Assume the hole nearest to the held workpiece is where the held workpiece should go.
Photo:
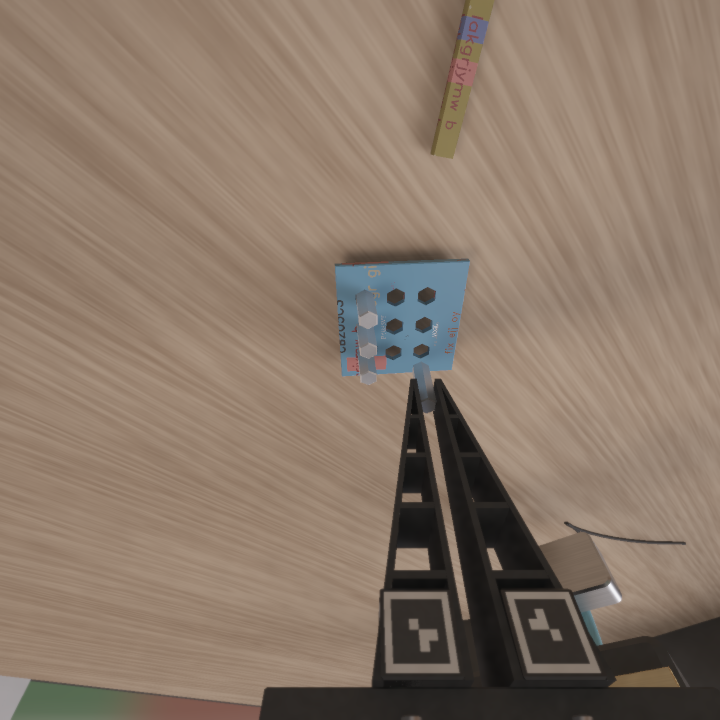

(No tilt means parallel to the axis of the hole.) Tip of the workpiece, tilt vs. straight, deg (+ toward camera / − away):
-7°
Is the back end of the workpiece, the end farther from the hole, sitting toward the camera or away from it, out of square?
Toward the camera
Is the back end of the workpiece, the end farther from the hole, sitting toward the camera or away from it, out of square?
Toward the camera
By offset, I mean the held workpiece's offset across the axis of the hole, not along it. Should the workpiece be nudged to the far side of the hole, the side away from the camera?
No
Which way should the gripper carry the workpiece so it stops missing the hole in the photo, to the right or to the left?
It should carry it to the right.
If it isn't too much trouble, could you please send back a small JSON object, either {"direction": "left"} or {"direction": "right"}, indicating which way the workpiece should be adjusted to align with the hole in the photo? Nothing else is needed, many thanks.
{"direction": "right"}
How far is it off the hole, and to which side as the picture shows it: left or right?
3.2 mm to the left
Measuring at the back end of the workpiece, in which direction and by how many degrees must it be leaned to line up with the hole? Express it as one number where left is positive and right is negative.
-4°
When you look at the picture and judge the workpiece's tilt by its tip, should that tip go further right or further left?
The tip should go further left.
